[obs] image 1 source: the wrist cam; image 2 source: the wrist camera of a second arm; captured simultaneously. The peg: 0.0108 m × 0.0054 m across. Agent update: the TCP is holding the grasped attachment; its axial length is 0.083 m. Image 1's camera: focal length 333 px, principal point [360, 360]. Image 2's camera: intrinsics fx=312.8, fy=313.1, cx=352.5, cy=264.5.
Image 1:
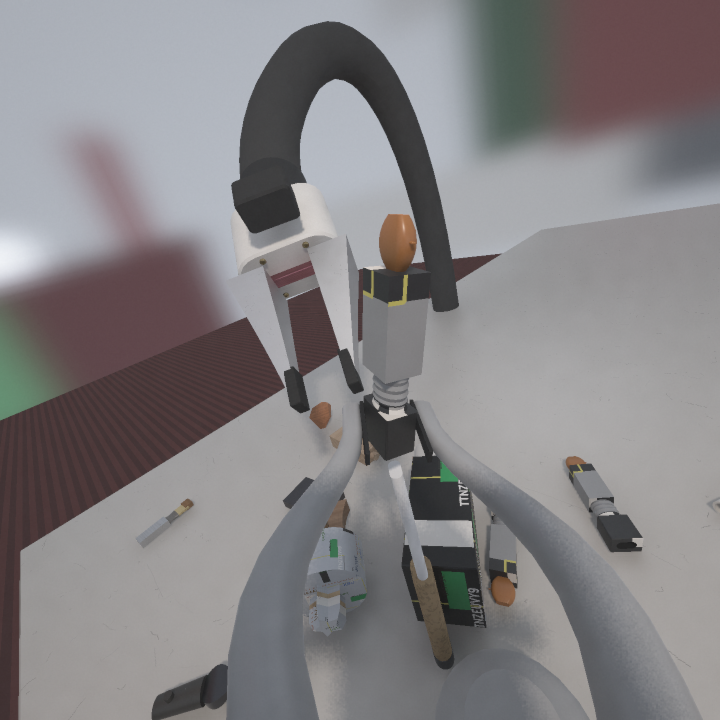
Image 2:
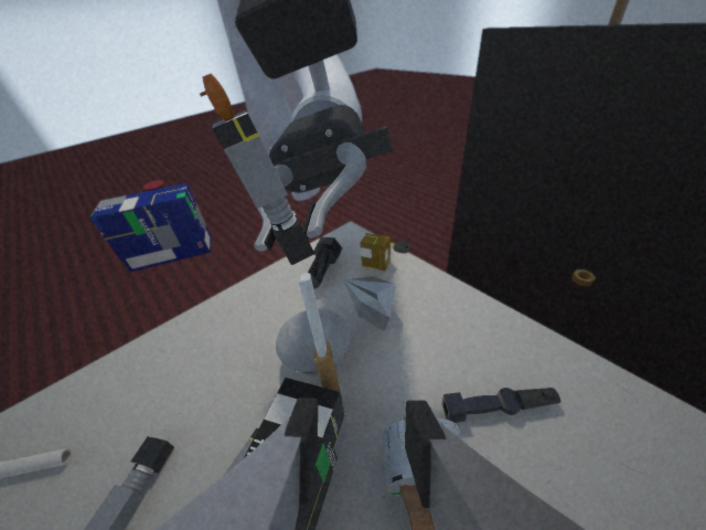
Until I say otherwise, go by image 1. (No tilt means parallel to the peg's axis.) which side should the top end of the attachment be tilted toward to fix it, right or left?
left
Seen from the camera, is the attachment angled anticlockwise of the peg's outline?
Yes
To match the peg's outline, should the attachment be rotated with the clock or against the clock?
with
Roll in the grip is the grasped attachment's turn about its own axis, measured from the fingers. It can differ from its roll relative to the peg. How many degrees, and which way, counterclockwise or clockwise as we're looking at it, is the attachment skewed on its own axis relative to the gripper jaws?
23.1 degrees counterclockwise
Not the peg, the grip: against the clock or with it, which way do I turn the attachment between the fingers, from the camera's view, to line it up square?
with
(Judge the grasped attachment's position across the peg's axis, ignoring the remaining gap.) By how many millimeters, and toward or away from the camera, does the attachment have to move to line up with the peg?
2.8 mm away from the camera.
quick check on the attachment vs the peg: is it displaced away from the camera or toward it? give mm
toward the camera, 2.8 mm
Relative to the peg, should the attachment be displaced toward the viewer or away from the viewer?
Away from the viewer
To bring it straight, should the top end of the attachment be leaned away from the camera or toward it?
Lean it 3.3 degrees away from the camera.
